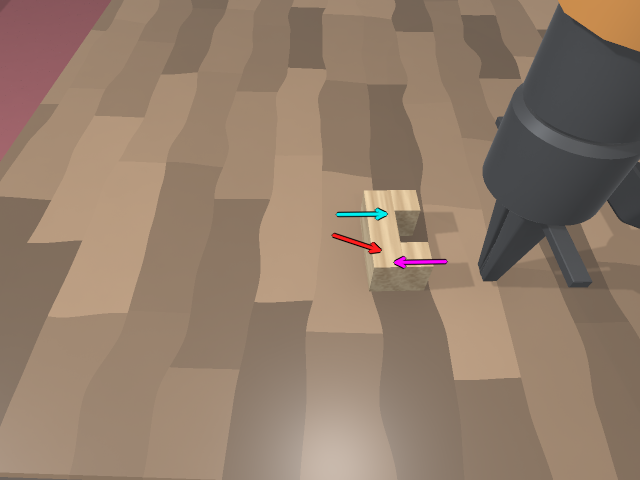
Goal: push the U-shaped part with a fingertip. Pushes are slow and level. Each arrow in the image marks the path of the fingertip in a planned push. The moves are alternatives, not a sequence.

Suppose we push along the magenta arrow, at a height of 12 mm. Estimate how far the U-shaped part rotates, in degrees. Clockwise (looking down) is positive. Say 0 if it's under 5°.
27

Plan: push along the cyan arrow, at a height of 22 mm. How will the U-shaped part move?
It slides, and turns clockwise by about 25° (seen from above).

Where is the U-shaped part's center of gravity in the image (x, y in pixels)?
(389, 239)
